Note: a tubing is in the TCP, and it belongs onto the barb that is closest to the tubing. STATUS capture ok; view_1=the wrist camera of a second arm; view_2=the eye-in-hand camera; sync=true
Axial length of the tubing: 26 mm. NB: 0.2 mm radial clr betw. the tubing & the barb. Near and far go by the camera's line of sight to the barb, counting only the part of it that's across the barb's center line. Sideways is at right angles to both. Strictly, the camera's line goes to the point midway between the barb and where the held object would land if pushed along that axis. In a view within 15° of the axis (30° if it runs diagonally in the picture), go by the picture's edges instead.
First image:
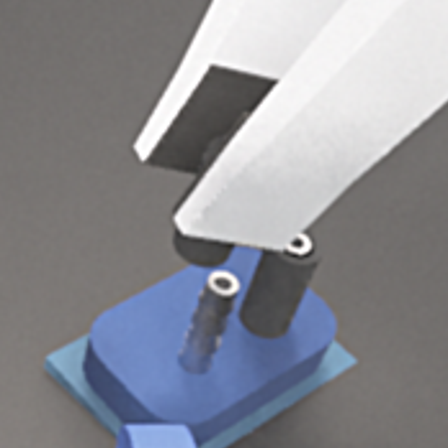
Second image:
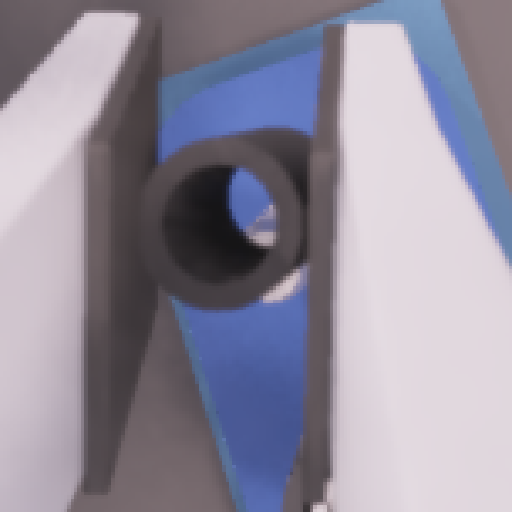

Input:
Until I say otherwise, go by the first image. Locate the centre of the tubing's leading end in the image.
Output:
[201, 245]
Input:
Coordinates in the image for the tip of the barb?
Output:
[223, 282]
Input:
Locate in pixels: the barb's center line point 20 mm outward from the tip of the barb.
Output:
[248, 215]
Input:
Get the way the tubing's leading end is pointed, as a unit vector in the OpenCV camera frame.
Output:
[-0.09, 0.67, 0.73]
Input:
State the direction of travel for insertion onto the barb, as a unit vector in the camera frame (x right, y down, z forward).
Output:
[-0.07, 0.73, 0.68]
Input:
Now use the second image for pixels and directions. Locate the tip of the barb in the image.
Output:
[267, 266]
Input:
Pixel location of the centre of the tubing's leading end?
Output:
[276, 196]
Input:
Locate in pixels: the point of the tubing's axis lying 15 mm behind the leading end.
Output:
[245, 211]
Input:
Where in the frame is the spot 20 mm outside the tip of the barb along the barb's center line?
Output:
[244, 295]
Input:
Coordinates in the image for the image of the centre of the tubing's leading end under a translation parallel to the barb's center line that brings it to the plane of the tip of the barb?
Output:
[286, 188]
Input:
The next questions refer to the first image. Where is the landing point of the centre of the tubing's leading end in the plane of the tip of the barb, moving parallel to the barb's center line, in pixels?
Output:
[189, 282]
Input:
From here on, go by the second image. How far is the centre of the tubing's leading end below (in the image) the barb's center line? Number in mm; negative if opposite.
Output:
-6.8
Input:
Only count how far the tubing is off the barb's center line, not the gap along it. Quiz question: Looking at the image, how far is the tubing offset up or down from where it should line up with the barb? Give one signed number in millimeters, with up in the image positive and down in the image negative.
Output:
+6.8 mm
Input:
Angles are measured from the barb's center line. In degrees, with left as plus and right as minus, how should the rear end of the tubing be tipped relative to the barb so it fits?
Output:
-4.3°
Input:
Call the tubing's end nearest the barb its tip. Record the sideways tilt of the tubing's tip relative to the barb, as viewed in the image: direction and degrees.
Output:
Right, 4.3°
